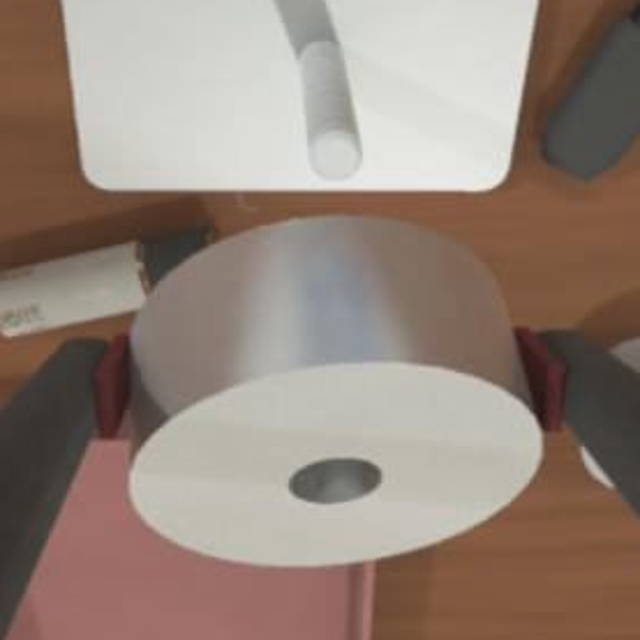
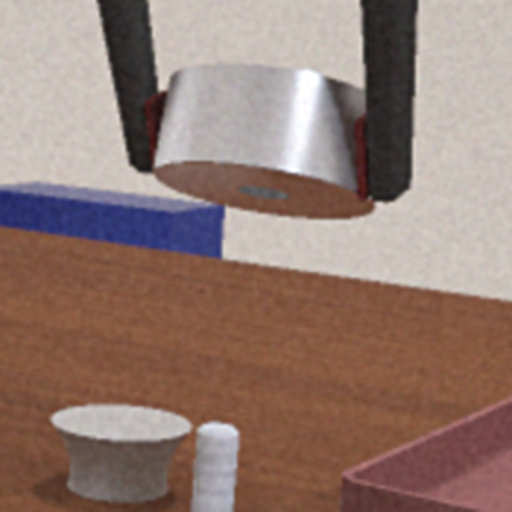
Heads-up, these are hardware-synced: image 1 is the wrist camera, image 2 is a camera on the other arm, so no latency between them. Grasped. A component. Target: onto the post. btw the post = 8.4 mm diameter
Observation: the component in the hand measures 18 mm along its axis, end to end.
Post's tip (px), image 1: (336, 158)
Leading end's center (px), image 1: (317, 344)
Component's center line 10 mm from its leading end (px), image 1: (327, 417)
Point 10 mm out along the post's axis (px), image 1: (340, 188)
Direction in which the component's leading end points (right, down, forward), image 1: [-0.07, -0.81, 0.58]
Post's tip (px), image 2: (218, 427)
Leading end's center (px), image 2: (263, 192)
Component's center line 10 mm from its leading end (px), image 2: (272, 140)
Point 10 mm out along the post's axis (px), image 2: (222, 378)
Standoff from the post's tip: 46.8 mm
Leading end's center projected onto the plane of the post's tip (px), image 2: (243, 431)
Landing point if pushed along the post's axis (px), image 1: (302, 166)

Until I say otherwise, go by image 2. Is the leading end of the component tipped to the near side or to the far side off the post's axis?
Near side

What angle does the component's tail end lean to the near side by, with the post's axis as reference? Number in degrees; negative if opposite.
-17

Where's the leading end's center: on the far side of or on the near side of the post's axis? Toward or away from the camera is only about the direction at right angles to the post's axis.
Near side

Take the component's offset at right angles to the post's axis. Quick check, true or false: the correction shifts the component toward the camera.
False

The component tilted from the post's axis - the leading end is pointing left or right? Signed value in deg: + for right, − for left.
-5

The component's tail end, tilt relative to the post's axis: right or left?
Right

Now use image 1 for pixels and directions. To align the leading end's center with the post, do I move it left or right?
Right

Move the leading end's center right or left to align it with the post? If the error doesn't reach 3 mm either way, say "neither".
Right
